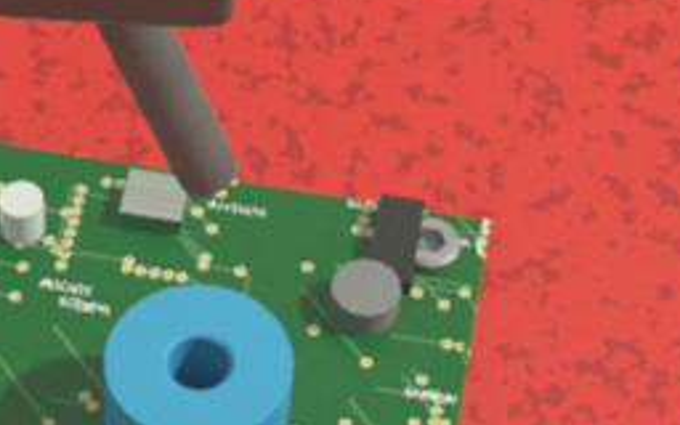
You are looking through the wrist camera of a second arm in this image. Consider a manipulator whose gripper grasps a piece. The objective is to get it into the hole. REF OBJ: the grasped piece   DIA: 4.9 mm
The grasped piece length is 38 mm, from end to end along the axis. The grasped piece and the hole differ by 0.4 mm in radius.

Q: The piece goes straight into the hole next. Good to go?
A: Not yet. Swing the piece's back end 21° right, pivoting on its tip. Then guide it straight in.
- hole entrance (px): [198, 361]
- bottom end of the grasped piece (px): [208, 172]
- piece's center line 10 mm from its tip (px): [165, 87]
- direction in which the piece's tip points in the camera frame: [0.35, 0.50, 0.79]
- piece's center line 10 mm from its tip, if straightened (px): [212, 85]
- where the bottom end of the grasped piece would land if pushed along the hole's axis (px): [199, 361]
